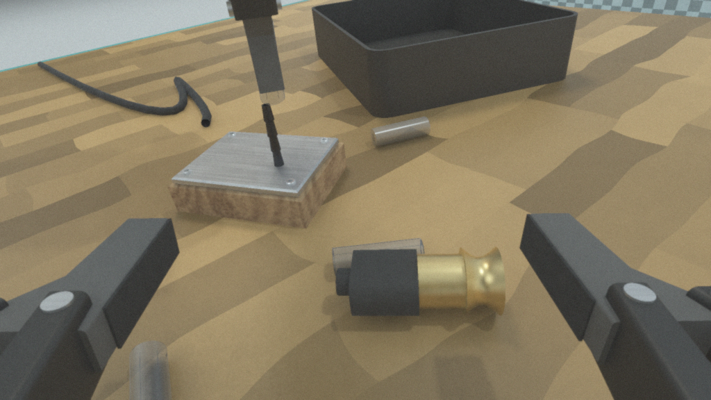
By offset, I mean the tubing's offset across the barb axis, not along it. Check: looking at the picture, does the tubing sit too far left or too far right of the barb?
Too far right

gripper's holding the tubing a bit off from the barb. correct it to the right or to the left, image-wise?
to the left

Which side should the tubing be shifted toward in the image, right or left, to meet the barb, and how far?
Left, 3.7 mm

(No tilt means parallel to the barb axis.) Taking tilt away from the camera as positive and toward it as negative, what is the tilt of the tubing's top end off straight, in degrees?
-15°

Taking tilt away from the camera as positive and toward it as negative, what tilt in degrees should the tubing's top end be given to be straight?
+15°

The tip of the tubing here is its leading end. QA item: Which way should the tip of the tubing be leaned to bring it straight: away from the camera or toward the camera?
The tip should be leaned 15° toward the camera.

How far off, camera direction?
2.3 mm too far from the camera.

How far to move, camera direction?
2.3 mm toward the camera.

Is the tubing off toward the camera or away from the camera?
away from the camera
